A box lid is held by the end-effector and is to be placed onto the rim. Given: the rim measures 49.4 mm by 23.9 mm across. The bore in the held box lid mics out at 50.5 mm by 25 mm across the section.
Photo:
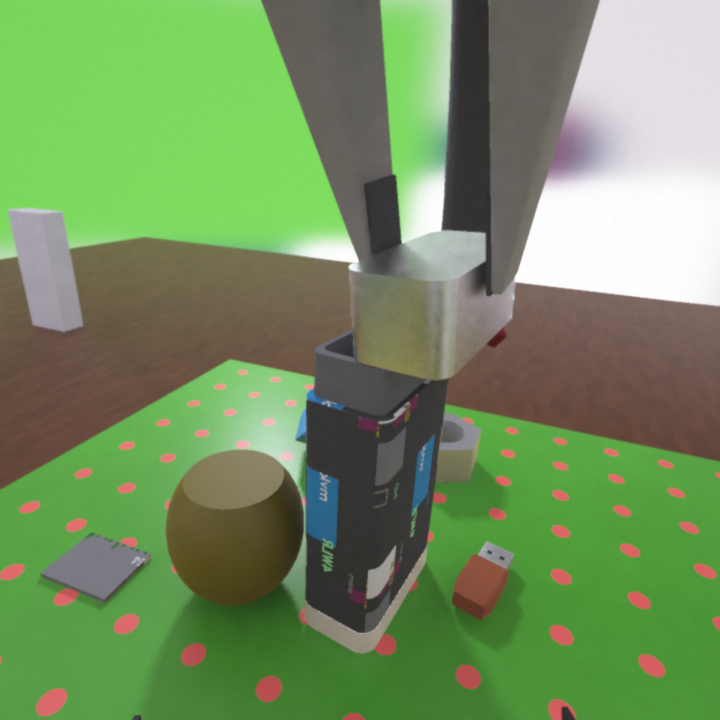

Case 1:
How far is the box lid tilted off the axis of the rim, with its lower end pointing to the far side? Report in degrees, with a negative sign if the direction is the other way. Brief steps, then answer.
Lower end at (438, 335)
20 mm back along its center line: (440, 268)
If it were straight, that would be at (446, 267)
The difference has a component of 0.9 px to the near side
At about 0.7 px/mm, that's 0.9 / 0.7 = 1.3 mm
Its back end leans asin(1.3 / 20) = 4° that way, so its lower end points to the far side
Answer: 4
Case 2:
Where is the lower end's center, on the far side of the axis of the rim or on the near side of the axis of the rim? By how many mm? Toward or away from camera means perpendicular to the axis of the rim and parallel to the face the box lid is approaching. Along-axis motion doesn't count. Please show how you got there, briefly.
Lower end at (438, 335), rim at (387, 336)
Gap along the axis ≈ 3.2 mm
Pushed straight on, it lands at (437, 345)
Its miss has a component of 4.8 px to the near side
Scale that way ≈ 1.1 px/mm
Offset = 4.8 / 1.1 = 4.4 mm
Answer: Near side, 4.4 mm
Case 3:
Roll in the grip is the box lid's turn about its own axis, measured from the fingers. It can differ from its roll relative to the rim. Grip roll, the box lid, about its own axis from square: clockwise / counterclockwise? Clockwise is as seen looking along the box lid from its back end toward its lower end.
Clockwise
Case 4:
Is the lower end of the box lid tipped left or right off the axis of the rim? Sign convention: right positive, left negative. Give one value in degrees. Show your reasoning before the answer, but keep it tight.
Lower end at (438, 335)
20 mm back along its center line: (440, 268)
If it were straight, that would be at (446, 267)
The difference has a component of 6.0 px left
At about 3.63 px/mm, that's 6.0 / 3.63 = 1.7 mm
Its back end leans asin(1.7 / 20) = 5° that way, so its lower end points right
Answer: 5
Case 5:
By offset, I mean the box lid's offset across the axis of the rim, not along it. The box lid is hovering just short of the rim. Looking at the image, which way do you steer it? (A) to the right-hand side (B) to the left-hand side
B
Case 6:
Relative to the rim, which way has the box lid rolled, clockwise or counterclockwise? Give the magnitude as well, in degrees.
Clockwise, 4 deg
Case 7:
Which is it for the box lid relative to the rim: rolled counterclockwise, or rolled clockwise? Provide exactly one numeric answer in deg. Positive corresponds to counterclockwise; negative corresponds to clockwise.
-4
